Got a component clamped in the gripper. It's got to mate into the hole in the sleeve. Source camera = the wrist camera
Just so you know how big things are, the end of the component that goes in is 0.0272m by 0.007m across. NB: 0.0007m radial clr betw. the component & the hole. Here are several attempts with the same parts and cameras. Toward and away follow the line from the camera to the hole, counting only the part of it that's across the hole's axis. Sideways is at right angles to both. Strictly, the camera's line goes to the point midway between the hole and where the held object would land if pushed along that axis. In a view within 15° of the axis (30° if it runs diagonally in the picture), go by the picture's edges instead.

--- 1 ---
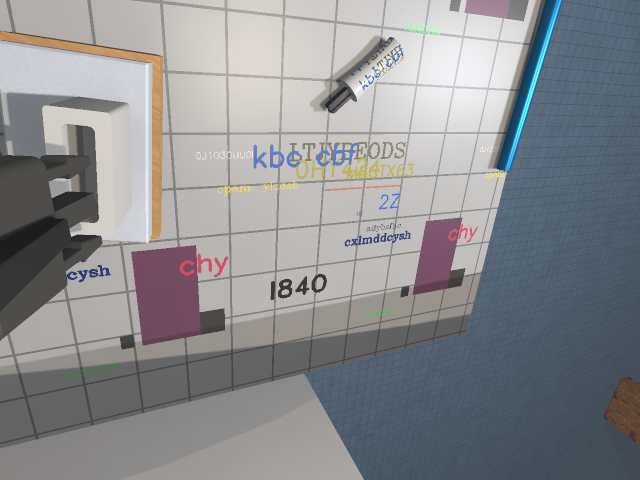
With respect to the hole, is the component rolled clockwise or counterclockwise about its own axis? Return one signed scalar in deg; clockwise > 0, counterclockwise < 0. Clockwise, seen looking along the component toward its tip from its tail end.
-6
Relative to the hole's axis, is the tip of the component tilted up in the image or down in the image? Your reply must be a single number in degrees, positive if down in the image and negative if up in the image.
2
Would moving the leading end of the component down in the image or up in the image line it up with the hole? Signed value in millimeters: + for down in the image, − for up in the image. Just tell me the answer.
-4
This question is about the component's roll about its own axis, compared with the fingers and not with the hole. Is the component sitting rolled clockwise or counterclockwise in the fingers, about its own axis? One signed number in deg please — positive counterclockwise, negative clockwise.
-3

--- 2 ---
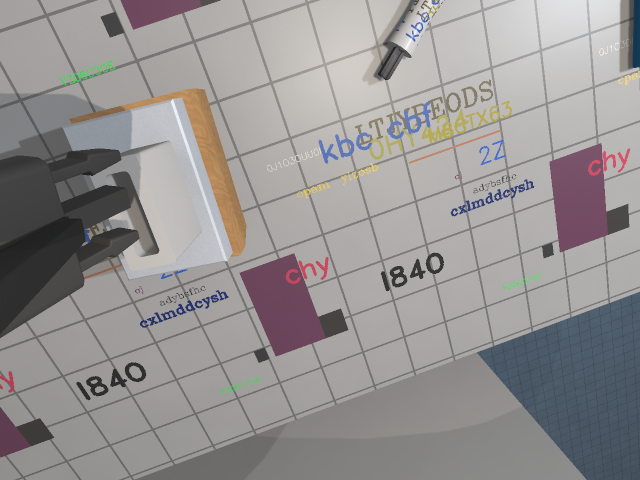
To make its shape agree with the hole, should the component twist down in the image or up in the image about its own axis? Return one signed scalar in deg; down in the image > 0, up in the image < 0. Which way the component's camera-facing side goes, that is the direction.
-13
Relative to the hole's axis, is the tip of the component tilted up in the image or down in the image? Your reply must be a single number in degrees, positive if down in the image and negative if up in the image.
-5
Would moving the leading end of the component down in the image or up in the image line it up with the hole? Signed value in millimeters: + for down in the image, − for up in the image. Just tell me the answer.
13
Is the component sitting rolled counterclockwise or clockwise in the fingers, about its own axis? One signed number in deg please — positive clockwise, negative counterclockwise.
-1

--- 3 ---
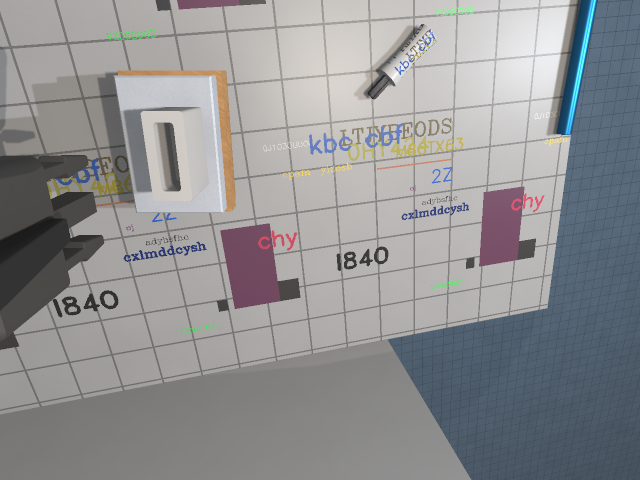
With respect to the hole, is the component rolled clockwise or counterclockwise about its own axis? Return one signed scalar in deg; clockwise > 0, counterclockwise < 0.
0
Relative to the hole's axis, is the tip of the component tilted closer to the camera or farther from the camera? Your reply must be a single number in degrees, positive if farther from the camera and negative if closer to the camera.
0
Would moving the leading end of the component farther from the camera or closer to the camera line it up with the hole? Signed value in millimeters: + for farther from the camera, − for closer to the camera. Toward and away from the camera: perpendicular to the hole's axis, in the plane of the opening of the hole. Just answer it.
0
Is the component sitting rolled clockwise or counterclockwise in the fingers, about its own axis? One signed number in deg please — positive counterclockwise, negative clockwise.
0
